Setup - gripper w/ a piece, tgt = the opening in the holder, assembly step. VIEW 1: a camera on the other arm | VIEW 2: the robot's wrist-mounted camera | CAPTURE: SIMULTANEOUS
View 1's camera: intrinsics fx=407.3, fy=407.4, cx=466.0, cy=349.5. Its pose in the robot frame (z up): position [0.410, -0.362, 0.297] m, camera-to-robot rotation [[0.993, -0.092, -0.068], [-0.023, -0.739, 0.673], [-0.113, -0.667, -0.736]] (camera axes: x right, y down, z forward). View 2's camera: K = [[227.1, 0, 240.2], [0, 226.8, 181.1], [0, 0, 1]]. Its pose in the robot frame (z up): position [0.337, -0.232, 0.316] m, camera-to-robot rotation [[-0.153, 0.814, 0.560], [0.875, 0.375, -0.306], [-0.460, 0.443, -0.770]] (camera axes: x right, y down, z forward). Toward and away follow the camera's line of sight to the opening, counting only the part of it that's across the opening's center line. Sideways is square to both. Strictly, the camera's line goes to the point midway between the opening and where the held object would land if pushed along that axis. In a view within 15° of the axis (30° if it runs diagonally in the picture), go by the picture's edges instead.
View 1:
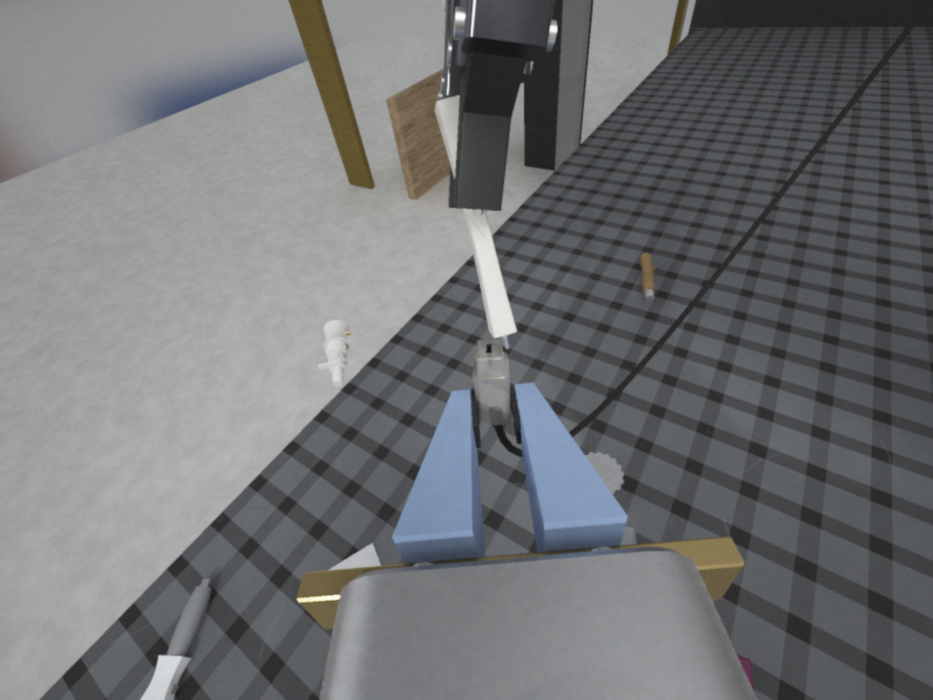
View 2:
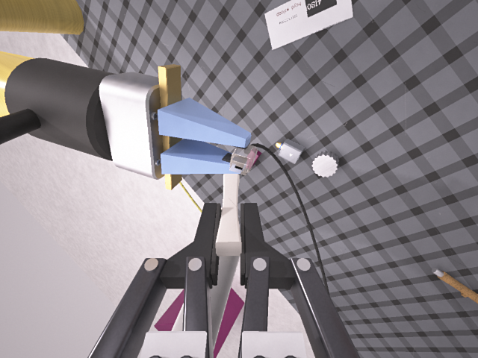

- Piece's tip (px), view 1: [506, 346]
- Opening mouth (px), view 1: [489, 348]
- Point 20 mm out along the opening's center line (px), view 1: [482, 287]
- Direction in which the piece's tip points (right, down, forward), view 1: [0.25, 0.91, 0.33]
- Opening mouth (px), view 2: [238, 167]
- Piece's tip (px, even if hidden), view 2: [231, 175]
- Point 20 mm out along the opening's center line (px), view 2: [229, 185]
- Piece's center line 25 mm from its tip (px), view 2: [230, 195]
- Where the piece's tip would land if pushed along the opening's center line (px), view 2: [232, 173]
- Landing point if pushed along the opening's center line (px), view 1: [506, 352]

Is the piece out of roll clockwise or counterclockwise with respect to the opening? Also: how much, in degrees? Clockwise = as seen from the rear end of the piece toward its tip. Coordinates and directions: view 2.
Unclear from this view: probably between 7.0° clockwise and 22.0° counterclockwise. I'd look again from closer, or from another side.

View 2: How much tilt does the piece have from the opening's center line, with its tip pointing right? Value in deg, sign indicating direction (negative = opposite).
-10.7

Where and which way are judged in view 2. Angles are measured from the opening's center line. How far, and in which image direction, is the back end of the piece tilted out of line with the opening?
10.7° to the right

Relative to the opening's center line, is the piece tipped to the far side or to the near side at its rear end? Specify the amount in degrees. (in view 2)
Near side, 11.3°

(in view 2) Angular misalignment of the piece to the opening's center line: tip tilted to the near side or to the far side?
Far side

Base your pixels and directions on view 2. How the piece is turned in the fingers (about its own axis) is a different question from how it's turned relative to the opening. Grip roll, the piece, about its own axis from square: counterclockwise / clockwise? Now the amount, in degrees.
Unclear from this view: somewhere between 20.0° clockwise and 9.0° counterclockwise. I'd look again from closer, or from another side.

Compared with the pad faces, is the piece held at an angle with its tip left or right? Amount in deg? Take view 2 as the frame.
Left, 1.2°

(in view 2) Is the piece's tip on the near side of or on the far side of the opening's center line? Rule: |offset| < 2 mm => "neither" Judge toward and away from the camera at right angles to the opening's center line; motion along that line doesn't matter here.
Far side

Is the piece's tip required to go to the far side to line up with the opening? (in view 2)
No

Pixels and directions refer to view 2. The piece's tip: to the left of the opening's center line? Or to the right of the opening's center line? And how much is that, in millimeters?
Left, 2 mm

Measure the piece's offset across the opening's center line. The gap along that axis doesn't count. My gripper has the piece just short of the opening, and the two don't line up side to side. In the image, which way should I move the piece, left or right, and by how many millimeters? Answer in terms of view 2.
Right, 2 mm
